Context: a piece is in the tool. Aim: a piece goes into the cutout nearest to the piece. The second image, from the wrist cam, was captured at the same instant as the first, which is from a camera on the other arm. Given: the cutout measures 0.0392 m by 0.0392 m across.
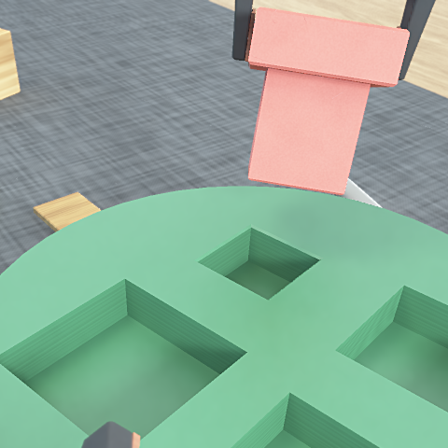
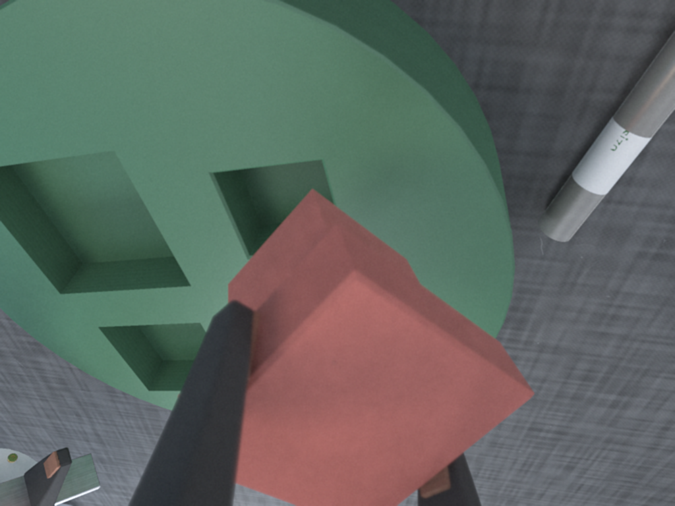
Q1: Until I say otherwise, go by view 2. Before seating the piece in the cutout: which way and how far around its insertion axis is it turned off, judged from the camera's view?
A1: counterclockwise 35°
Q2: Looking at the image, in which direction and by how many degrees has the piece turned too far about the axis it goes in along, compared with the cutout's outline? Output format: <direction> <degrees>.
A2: counterclockwise 35
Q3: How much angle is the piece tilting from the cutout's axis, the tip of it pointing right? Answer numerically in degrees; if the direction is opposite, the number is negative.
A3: -14
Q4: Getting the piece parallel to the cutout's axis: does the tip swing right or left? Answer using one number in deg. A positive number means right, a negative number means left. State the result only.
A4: 14
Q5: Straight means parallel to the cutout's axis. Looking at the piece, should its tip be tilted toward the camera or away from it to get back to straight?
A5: toward
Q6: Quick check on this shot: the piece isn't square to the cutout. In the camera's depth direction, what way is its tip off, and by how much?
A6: Away from the camera, 16°
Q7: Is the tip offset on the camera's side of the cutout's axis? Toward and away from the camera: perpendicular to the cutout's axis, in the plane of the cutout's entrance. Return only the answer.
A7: Yes
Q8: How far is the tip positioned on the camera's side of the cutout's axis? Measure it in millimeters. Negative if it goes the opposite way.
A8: 9
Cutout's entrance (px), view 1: (259, 259)
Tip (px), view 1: (292, 181)
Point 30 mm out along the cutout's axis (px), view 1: (265, 199)
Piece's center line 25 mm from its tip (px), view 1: (305, 120)
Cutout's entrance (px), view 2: (281, 213)
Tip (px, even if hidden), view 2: (318, 270)
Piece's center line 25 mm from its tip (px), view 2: (332, 320)
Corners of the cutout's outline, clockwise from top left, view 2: (212, 174), (321, 161), (345, 250), (249, 257)
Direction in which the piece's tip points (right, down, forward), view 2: [-0.18, -0.51, 0.84]
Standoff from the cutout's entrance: 31 mm
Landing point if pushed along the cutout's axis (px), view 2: (333, 208)
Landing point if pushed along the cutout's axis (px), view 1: (283, 241)
